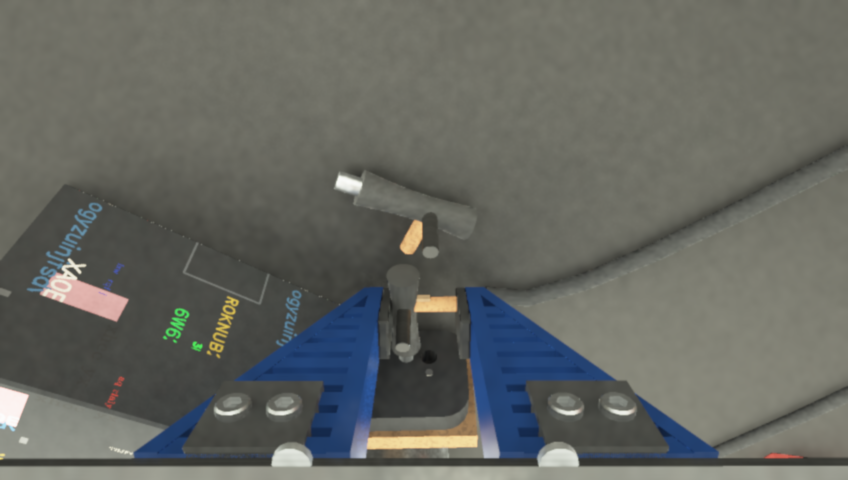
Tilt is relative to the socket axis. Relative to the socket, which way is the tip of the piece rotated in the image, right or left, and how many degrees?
Left, 2 degrees
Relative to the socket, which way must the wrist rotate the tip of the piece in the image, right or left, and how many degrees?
Right, 2 degrees
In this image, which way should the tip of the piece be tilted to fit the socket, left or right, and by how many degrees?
Right, 2 degrees
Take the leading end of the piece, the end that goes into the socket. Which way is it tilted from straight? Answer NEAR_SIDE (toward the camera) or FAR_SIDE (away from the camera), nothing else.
NEAR_SIDE
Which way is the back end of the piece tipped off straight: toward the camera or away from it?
The back end is tipped away from the camera.
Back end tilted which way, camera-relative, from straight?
Away from the camera.
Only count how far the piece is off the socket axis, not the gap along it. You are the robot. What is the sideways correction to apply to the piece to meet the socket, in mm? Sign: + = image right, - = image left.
+6.2 mm
